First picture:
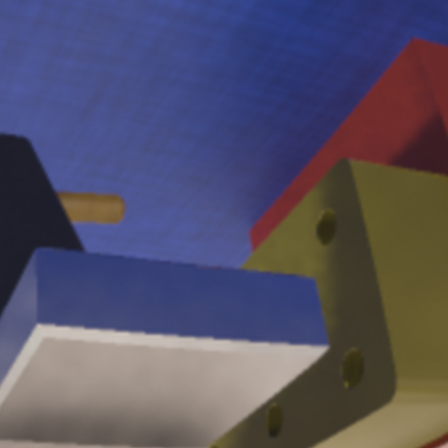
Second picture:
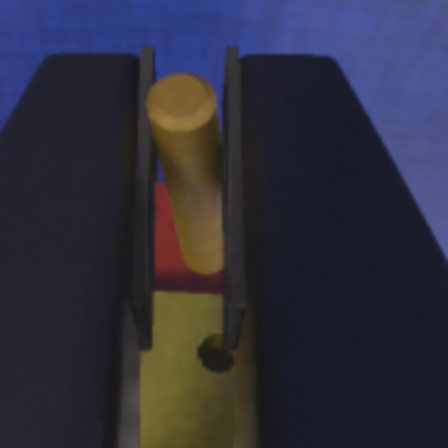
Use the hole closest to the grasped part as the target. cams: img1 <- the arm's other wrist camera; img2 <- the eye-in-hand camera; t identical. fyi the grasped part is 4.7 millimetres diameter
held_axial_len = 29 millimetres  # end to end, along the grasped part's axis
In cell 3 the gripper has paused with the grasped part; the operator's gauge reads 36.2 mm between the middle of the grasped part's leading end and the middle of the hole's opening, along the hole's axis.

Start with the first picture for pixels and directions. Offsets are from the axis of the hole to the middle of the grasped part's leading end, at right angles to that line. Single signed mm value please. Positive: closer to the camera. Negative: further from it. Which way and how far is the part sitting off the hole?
-2.1
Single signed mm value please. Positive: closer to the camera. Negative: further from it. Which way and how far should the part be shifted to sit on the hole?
2.1
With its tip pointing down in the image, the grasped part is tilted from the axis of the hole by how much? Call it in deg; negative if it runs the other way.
-4
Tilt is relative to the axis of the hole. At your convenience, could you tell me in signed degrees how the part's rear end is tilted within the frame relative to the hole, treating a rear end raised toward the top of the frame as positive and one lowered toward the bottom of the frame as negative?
-4°
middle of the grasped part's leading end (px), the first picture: (122, 209)
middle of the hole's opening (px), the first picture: (326, 226)
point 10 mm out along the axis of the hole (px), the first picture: (275, 220)
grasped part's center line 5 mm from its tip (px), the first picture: (91, 207)
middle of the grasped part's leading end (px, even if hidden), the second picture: (206, 253)
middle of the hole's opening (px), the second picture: (218, 351)
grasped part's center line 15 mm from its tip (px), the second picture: (196, 188)
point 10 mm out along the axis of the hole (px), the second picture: (221, 331)
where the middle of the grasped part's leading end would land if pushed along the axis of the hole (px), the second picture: (200, 350)
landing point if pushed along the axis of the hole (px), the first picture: (318, 234)
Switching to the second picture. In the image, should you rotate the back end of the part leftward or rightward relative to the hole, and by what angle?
Rightward, 4°
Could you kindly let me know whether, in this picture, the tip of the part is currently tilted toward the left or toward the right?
The tip is tilted toward the right.
